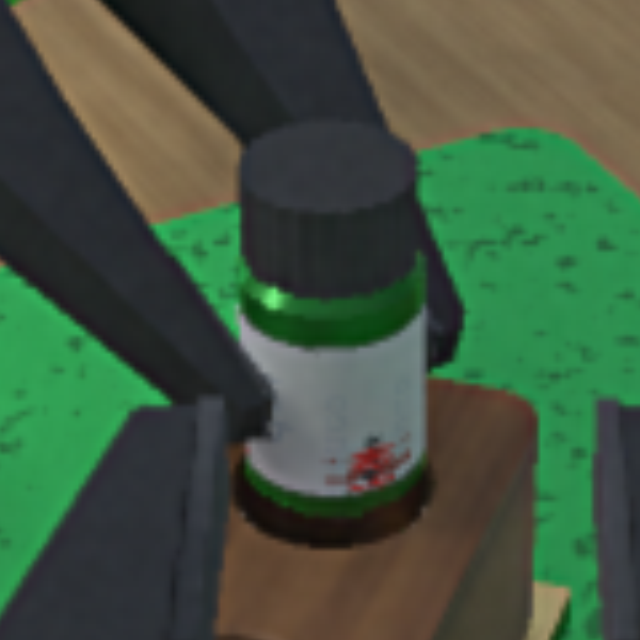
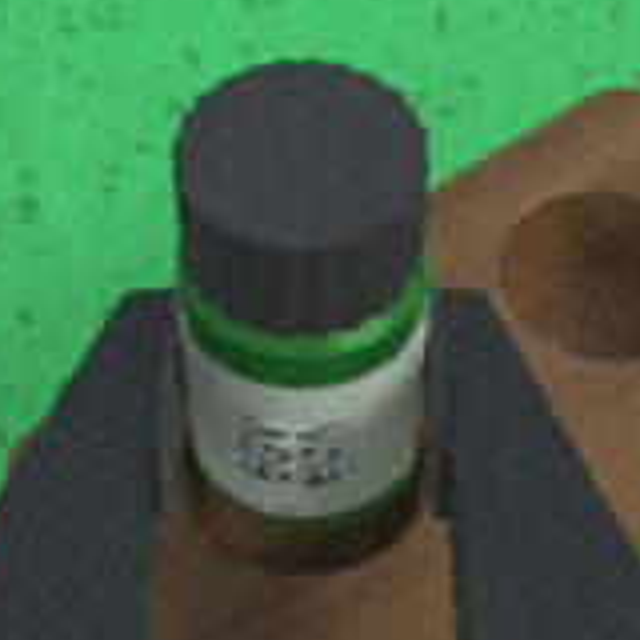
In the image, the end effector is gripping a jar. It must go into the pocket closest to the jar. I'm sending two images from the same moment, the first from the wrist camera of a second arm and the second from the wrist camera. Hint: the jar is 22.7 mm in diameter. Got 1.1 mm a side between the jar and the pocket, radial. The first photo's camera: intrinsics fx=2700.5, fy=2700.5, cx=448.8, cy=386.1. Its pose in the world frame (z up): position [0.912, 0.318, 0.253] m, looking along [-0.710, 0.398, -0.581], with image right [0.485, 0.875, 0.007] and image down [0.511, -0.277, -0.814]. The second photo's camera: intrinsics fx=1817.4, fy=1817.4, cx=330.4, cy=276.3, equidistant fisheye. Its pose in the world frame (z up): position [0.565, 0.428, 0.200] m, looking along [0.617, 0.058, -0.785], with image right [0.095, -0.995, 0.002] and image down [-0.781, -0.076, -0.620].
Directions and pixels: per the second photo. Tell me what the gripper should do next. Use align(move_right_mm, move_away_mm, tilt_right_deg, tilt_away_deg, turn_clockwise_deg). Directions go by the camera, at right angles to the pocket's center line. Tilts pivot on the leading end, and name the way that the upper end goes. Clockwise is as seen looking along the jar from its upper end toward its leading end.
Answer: align(-0.1, -0.7, 0, 0, 0)
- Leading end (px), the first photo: (334, 471)
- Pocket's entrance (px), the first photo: (332, 483)
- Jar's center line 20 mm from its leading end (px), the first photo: (332, 342)
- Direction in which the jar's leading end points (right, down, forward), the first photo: [-0.01, 0.81, 0.58]
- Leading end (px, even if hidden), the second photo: (306, 446)
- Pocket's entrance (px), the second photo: (305, 465)
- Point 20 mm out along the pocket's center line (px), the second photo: (303, 352)
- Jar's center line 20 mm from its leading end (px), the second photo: (303, 330)
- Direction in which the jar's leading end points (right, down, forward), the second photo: [0.00, 0.62, 0.79]
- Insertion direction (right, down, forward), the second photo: [0.00, 0.62, 0.78]
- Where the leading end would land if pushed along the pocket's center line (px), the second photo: (306, 459)
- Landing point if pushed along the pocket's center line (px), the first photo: (335, 486)
